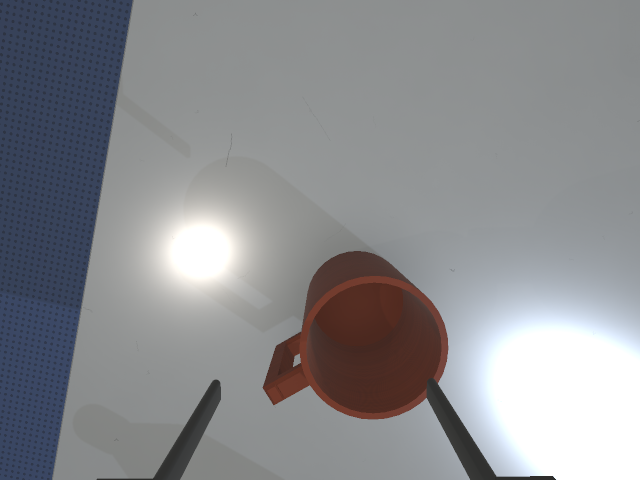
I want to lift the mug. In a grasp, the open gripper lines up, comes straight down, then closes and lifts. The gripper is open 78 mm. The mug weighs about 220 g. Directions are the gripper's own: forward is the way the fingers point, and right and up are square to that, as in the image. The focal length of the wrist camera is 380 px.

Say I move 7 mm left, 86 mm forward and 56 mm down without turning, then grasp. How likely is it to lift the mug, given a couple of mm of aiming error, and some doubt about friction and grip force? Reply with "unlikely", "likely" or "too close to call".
unlikely

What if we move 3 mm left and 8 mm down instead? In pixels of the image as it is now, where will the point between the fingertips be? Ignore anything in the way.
(314, 410)

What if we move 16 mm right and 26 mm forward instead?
(358, 360)
